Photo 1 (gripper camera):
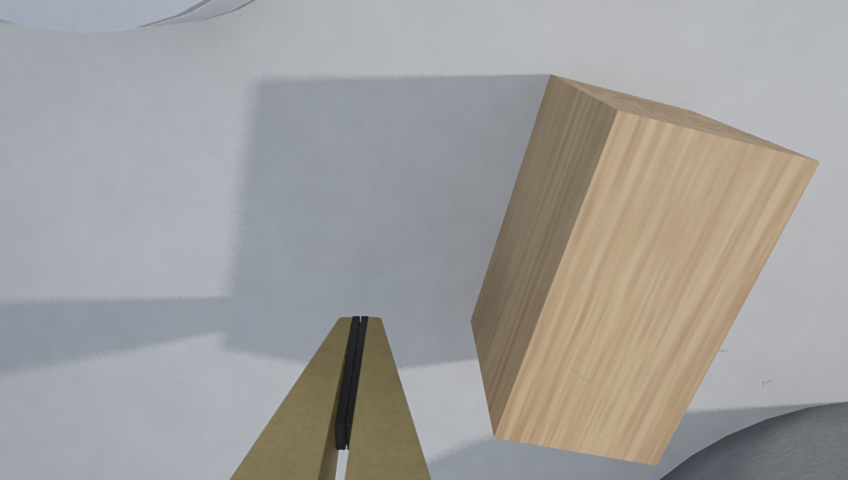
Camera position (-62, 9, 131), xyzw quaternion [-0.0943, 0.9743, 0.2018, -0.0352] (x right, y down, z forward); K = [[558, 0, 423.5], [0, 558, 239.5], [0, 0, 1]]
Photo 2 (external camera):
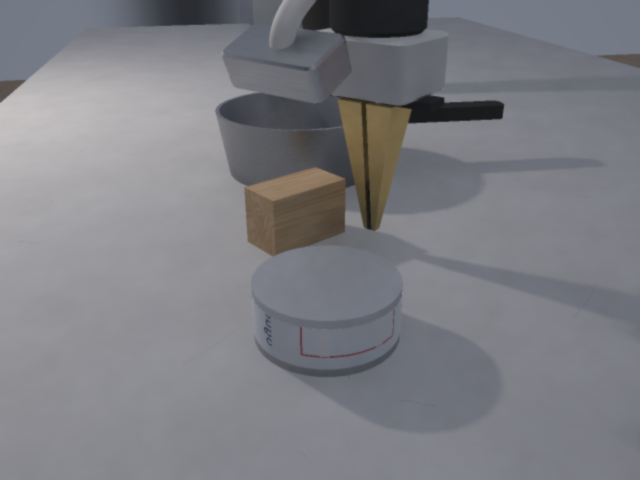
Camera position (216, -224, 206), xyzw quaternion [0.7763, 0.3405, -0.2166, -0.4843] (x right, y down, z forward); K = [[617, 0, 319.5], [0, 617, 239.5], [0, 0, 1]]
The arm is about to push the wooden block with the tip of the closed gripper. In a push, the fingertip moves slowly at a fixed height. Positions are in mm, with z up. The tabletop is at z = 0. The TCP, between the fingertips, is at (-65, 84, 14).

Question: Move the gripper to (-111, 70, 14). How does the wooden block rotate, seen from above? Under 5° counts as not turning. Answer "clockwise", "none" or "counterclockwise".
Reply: counterclockwise

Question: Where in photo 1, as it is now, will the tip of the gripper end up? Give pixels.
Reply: (555, 308)

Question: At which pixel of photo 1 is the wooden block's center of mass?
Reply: (601, 261)
